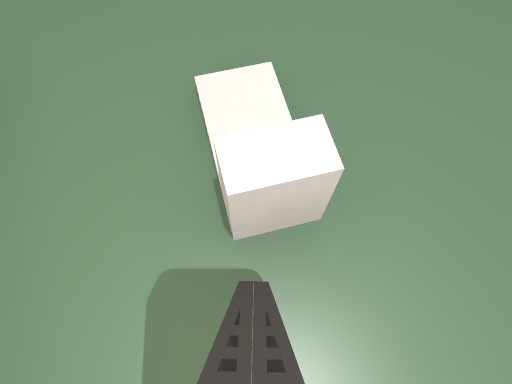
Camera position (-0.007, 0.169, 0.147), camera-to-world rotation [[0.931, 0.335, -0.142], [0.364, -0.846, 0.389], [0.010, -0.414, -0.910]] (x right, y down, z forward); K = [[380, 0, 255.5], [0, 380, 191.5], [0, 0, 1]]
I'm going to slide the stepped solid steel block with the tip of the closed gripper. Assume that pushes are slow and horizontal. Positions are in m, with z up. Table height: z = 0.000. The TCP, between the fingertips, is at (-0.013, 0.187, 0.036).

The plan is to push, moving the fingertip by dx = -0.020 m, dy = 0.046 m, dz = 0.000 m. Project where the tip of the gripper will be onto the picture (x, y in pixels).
(247, 139)

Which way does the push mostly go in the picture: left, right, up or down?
up

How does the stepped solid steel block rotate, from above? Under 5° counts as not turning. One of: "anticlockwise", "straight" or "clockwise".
clockwise
